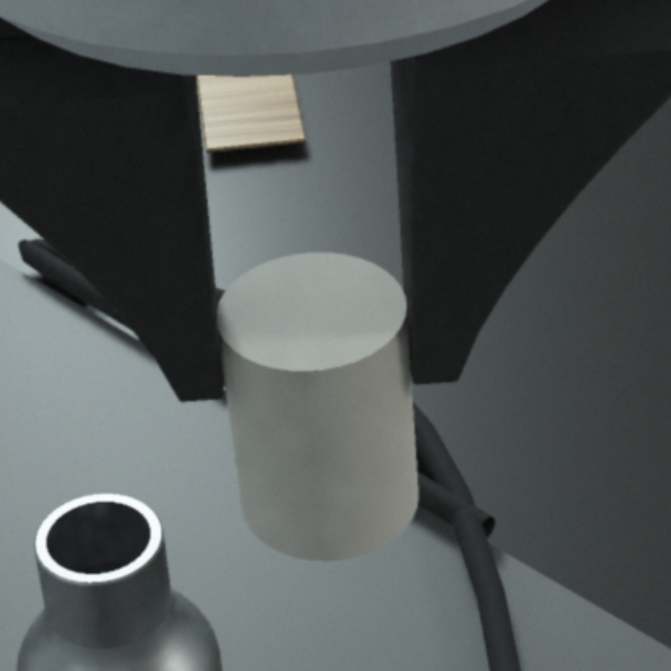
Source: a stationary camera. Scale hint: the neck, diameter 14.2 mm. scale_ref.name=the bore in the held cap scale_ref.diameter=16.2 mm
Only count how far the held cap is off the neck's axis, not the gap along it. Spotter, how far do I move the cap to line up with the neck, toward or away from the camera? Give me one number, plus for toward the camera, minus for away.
-2.0 mm
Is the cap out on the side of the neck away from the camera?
No
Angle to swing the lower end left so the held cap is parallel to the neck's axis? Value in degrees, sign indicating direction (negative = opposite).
1
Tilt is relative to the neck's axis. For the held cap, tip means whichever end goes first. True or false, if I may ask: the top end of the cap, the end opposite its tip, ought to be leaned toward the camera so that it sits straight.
False
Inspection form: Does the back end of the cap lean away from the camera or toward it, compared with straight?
The back end leans 2° toward the camera.
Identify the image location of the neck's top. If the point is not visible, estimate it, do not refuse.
(98, 537)
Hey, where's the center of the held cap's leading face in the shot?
(329, 499)
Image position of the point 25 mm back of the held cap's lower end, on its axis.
(311, 316)
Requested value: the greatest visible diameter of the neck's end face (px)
130 px
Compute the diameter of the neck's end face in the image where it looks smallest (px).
89 px
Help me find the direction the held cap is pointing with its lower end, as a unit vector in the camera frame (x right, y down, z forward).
[0.13, 0.81, 0.57]
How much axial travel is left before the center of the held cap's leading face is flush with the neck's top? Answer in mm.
3.7 mm
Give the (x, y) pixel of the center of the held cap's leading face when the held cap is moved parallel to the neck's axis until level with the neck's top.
(331, 525)
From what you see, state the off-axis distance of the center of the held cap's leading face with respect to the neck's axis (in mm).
25.3 mm
